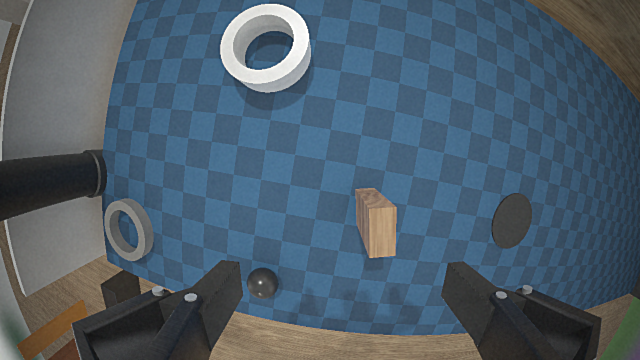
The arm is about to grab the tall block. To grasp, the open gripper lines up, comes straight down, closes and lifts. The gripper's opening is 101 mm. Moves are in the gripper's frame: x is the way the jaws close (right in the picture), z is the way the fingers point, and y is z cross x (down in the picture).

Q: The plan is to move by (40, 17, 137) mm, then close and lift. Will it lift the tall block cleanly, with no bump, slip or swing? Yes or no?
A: Yes

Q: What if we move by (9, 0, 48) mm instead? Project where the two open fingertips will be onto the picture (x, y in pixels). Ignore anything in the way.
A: (278, 245) and (427, 245)

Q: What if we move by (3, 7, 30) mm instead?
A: (262, 266) and (426, 266)

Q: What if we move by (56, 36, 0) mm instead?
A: (352, 339) and (505, 316)

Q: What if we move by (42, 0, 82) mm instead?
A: (327, 230) and (447, 228)
